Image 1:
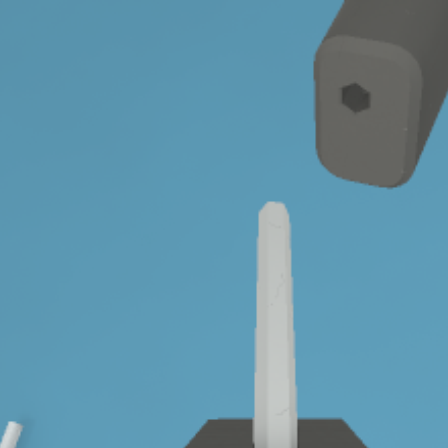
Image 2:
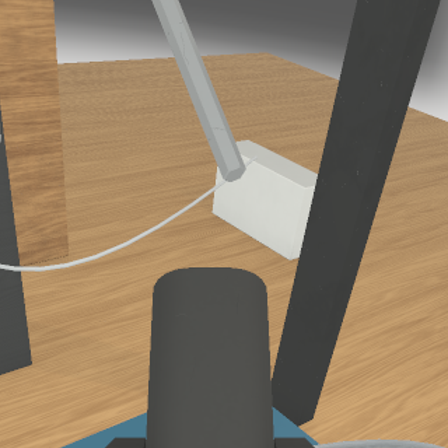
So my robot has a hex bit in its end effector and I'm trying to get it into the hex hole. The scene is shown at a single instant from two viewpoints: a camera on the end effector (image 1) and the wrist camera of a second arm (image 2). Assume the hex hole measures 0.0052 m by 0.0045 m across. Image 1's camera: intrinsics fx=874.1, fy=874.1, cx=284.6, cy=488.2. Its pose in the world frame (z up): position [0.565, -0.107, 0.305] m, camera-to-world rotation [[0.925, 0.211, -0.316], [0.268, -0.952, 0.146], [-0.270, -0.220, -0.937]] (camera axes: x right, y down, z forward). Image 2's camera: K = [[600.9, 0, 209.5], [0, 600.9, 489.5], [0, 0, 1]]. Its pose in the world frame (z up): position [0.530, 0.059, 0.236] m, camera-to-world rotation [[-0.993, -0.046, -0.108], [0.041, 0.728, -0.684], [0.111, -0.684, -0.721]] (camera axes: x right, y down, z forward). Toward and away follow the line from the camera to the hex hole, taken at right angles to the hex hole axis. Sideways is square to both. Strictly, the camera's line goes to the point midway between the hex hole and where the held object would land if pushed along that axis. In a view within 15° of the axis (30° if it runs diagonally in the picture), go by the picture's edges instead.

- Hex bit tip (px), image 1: (274, 214)
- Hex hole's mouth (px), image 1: (355, 99)
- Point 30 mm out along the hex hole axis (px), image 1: (288, 232)
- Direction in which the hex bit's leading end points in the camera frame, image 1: [-0.01, -0.67, 0.74]
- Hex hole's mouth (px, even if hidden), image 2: (218, 303)
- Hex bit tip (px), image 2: (235, 175)
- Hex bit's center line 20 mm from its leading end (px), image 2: (194, 73)
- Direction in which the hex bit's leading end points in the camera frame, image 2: [0.36, 0.93, -0.07]
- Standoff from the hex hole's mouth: 28 mm
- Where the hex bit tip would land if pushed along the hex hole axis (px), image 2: (237, 301)
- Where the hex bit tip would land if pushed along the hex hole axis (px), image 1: (336, 93)
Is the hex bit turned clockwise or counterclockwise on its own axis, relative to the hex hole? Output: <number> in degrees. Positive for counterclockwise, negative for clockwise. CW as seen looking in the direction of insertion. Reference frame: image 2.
21.2
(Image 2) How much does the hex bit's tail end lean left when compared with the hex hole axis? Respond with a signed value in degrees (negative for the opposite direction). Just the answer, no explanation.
20.1
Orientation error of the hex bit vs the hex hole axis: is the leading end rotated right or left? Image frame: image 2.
Right
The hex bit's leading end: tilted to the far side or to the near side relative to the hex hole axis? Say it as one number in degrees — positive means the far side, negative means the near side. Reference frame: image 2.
19.6
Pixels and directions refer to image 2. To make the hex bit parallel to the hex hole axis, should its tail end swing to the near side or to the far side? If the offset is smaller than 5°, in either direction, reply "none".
Far side
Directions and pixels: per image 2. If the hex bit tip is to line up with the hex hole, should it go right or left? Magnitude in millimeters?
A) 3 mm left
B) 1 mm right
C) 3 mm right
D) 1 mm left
A
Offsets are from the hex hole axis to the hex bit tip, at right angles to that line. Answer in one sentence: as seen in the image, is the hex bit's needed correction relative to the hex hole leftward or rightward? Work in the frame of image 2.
Its needed correction is leftward.
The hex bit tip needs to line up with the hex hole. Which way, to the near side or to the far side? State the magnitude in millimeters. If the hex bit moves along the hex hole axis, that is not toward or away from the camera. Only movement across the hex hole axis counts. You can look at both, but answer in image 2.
0 mm
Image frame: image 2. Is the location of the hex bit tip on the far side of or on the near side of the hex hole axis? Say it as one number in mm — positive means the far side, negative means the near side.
0
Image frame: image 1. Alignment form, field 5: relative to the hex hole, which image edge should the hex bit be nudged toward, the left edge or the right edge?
Right edge
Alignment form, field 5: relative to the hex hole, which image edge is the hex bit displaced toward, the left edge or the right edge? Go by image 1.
Left edge
